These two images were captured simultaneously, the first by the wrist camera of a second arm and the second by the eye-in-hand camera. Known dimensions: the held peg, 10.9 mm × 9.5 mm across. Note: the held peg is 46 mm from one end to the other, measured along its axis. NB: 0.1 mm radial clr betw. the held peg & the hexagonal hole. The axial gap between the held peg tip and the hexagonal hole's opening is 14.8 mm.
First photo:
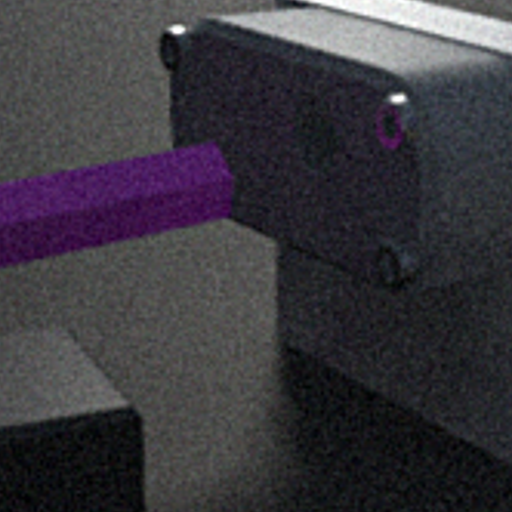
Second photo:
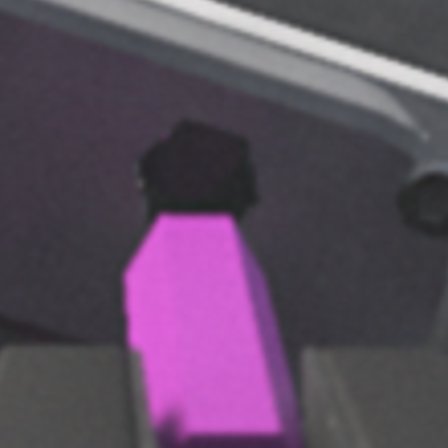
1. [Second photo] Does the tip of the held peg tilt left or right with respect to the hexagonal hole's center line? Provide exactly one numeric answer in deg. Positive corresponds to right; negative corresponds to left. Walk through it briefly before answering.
Tip at [194, 275]
30 mm back along its center line: [217, 413]
If it were straight, that would be at [223, 395]
The difference has a component of 5.9 px left
At about 14.86 px/mm, that's 5.9 / 14.86 = 0.4 mm
Its tail end leans asin(0.4 / 30) = 1° that way, so its tip points right
Answer: 1

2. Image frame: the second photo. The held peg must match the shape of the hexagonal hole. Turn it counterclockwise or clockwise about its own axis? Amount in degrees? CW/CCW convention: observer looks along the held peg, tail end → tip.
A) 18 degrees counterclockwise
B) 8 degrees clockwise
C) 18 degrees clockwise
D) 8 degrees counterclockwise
C

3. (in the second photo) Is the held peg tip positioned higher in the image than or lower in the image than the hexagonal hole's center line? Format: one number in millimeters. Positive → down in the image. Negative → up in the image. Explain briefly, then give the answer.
Tip at [194, 275], hexagonal hole at [198, 182]
Gap along the axis ≈ 14.8 mm
Pushed straight in, it lands at [183, 229]
Its miss has a component of 46.9 px down in the image
Scale that way ≈ 11.53 px/mm
Offset = 46.9 / 11.53 = 4.1 mm
Answer: 4.1

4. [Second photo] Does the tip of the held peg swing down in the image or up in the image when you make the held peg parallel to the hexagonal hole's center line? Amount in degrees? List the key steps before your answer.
Tip at [194, 275]
30 mm back along its center line: [217, 413]
If it were straight, that would be at [223, 395]
The difference has a component of 18.3 px down in the image
At about 14.85 px/mm, that's 18.3 / 14.85 = 1.2 mm
Its tail end leans asin(1.2 / 30) = 2° that way, so its tip points up in the image
Answer: 2 degrees down

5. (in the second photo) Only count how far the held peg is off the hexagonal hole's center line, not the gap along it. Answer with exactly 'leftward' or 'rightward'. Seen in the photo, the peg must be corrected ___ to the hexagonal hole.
rightward

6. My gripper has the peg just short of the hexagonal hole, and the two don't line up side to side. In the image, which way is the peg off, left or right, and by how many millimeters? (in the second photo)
Left, 1.2 mm

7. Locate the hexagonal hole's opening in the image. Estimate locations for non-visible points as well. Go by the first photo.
[314, 133]

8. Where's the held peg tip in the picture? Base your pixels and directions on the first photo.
[212, 182]

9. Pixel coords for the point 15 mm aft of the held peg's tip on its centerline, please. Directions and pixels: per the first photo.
[99, 205]

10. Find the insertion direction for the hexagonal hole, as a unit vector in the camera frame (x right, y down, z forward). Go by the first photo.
[0.77, -0.11, 0.63]

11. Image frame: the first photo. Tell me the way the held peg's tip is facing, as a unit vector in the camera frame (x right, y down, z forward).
[0.77, -0.16, 0.62]

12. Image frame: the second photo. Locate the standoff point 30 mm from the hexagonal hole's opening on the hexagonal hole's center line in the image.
[224, 275]

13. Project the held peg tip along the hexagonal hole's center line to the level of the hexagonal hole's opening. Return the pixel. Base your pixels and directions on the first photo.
[315, 165]

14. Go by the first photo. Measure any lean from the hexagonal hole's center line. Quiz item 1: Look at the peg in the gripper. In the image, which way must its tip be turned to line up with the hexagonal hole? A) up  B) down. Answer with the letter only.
B

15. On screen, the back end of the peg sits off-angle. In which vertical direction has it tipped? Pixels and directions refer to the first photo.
Down
